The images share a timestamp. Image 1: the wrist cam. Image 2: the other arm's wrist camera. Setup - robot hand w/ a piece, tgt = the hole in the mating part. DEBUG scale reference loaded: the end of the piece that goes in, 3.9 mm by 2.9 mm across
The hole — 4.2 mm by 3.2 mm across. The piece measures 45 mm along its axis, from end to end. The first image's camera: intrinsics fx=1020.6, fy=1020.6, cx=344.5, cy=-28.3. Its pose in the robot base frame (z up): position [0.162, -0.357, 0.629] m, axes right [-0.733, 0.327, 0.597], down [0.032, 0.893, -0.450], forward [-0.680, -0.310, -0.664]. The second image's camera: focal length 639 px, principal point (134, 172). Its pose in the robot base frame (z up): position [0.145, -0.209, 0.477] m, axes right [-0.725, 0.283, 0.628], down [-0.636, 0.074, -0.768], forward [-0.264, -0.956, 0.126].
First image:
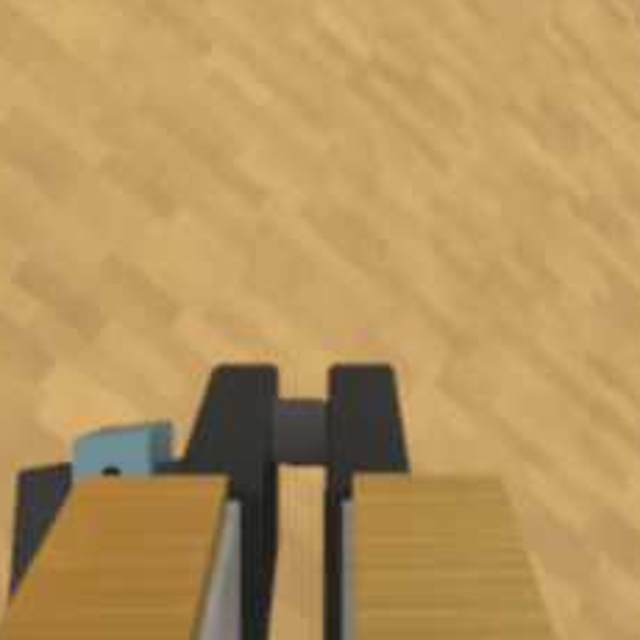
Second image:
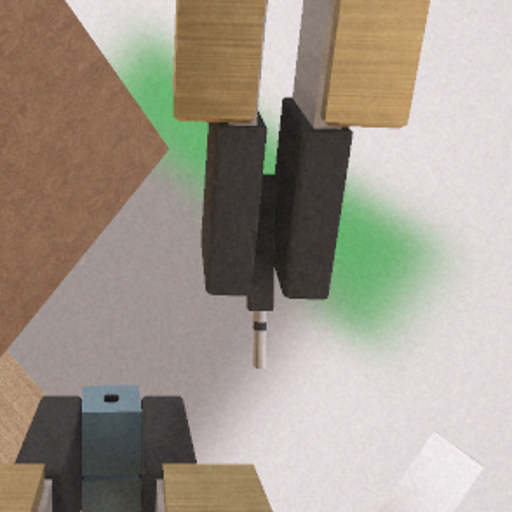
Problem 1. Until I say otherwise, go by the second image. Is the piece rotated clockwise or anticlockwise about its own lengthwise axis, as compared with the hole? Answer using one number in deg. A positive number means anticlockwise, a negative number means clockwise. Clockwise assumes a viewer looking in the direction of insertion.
-6
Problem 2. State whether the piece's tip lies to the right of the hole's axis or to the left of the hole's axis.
Right
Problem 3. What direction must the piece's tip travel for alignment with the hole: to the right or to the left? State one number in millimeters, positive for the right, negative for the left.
-34.1
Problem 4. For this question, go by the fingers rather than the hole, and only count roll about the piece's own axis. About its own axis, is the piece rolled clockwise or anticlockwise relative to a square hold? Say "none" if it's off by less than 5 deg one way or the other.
none
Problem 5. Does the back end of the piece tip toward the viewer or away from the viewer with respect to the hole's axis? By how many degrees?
Away, 9 deg
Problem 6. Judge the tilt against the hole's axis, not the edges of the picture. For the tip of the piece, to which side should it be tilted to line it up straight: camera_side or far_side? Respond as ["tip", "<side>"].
["tip", "far_side"]
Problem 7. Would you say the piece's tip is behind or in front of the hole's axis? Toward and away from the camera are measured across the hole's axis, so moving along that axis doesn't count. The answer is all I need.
Behind
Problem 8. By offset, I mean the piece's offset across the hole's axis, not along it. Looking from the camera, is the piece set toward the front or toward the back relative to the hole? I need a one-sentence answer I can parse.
It is set toward the back.
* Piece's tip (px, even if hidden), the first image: (313, 450)
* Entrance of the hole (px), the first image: (111, 481)
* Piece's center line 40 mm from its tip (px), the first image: (299, 432)
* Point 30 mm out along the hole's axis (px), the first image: (59, 513)
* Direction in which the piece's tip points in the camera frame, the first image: [0.02, 0.47, 0.88]
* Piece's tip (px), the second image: (259, 366)
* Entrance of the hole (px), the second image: (111, 398)
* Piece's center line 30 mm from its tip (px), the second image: (259, 237)
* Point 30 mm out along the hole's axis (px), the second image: (111, 268)
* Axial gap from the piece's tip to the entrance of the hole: 6.0 mm
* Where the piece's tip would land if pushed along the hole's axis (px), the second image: (259, 391)
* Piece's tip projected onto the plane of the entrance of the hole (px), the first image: (315, 445)
